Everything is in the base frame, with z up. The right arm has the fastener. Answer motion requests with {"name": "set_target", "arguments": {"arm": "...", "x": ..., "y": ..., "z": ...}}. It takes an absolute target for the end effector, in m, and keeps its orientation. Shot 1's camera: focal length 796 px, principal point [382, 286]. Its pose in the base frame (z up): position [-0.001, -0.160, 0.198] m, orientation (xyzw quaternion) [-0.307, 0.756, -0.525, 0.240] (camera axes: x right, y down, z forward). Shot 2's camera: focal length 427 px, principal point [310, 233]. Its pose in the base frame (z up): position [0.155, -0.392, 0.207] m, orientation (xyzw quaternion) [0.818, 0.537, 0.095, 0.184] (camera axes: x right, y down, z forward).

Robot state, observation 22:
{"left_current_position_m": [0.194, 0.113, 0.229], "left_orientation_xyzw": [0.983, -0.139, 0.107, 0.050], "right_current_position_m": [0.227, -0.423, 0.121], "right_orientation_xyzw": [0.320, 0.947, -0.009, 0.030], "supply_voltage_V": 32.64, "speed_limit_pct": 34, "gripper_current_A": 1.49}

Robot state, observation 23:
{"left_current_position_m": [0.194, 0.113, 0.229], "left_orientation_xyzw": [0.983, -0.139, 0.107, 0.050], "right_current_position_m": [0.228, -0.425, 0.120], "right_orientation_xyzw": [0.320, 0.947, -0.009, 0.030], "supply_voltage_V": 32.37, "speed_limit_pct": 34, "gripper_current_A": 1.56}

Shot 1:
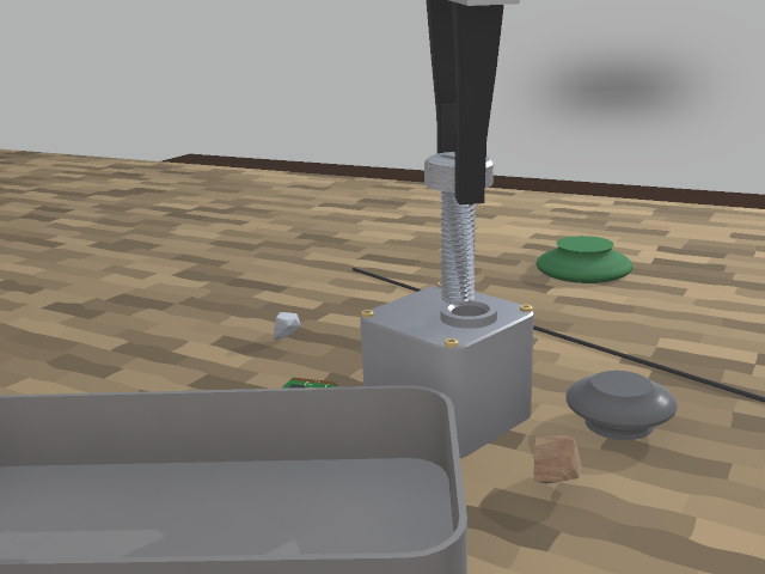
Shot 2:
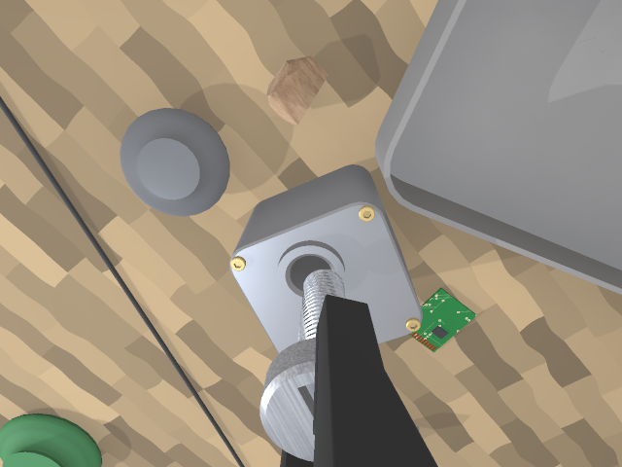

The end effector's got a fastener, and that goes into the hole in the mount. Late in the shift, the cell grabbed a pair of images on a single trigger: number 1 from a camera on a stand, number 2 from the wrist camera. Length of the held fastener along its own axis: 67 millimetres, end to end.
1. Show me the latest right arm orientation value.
[0.320, 0.947, -0.009, 0.030]
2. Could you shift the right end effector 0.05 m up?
{"name": "set_target", "arguments": {"arm": "right", "x": 0.228, "y": -0.425, "z": 0.170}}
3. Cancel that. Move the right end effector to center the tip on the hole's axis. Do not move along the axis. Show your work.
Now at [0.228, -0.425, 0.120]
Move by [-0.003, -0.004, 0.000]
x: 0.228 - 0.003 = 0.225
y: -0.425 - 0.004 = -0.429
z: 0.120 + 0.000 = 0.120
So: {"name": "set_target", "arguments": {"arm": "right", "x": 0.225, "y": -0.429, "z": 0.120}}
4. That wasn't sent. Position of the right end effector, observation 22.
[0.227, -0.423, 0.121]
